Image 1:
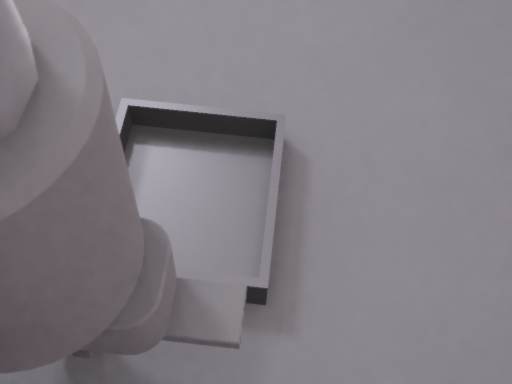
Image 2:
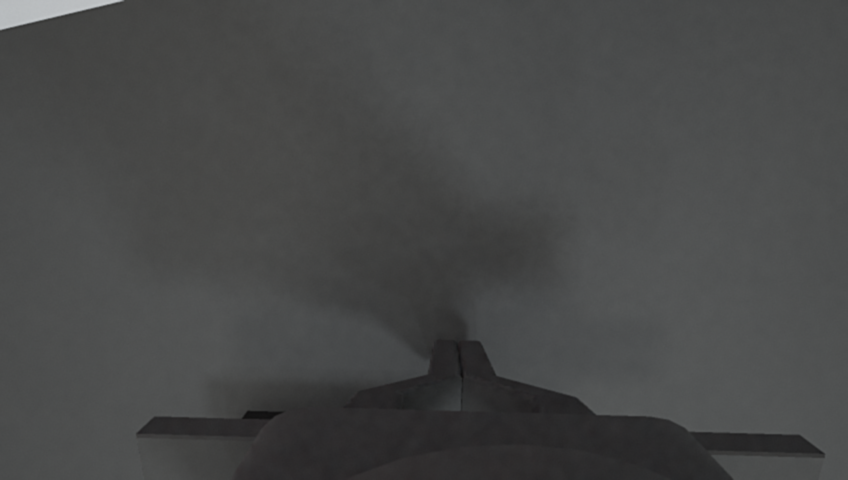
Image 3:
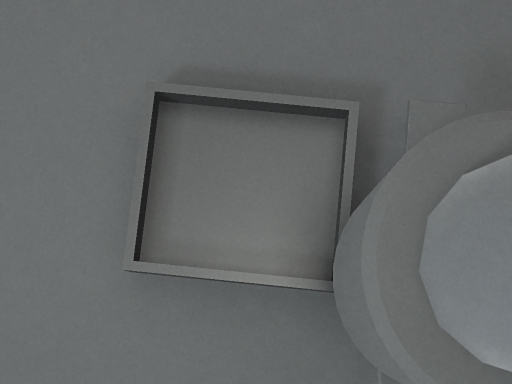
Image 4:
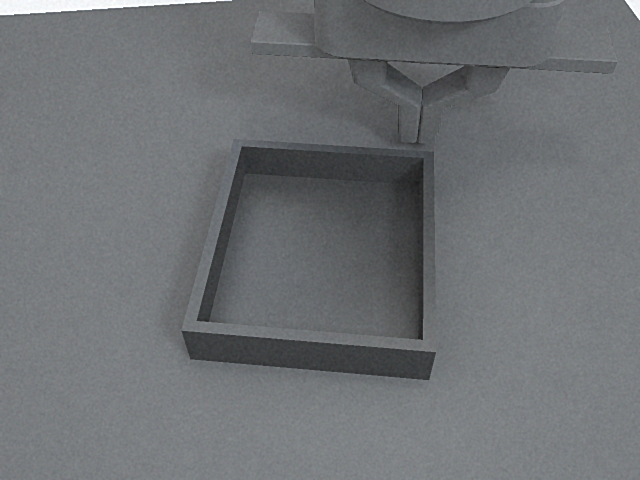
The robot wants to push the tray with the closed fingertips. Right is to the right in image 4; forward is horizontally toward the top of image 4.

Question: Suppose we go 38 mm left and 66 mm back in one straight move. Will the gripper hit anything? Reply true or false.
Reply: true
